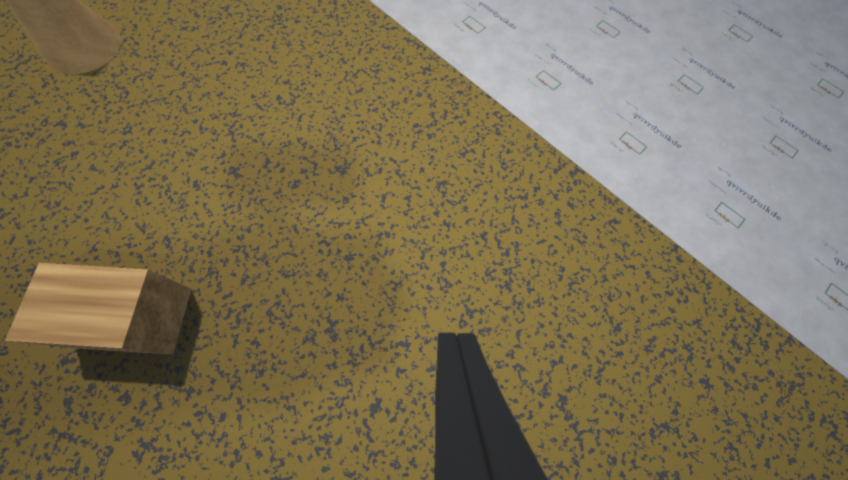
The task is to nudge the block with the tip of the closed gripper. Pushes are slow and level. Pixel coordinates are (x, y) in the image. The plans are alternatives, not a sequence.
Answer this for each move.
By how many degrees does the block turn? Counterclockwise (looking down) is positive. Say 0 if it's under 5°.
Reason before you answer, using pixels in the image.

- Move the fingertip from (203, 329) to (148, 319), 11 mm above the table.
Center of mass: (110, 311)
The line of the push goes through the center of mass.
That leaves almost no lever to turn it.
Answer: 0

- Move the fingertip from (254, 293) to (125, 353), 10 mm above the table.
Center of mass: (110, 311)
Looking along the push, its line passes 19 mm left of the center of mass.
Pushing on the left turns it clockwise.
Answer: -31

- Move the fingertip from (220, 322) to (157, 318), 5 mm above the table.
Center of mass: (110, 311)
The line of the push goes through the center of mass.
That leaves almost no lever to turn it.
Answer: 0

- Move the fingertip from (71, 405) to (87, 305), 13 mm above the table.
Center of mass: (110, 311)
Looking along the push, its line passes 14 mm left of the center of mass.
Pushing on the left turns it clockwise.
Answer: -43
